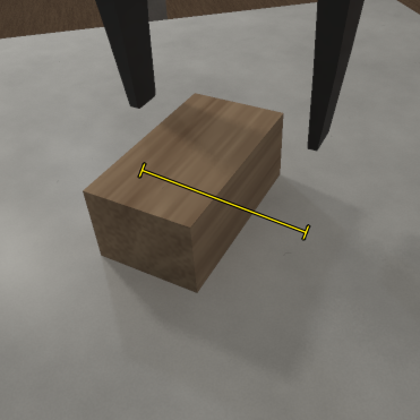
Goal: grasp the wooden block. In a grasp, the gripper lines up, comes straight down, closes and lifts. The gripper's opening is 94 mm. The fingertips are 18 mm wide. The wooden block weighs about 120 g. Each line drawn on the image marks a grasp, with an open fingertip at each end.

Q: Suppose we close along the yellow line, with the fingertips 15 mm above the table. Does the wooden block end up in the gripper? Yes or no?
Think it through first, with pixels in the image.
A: Open fingertips: (142, 170) and (306, 232)
Way in: clear.
The fingers overlap it by 24 mm from their tips.
Width at the pads: 52 mm
Once gripped, the pads press on it head-on.
Weight: about 120 g
Center of mass: (195, 181), 1 mm horizontally from the middle of where it's gripped
The pads can hold that.
Answer: Yes
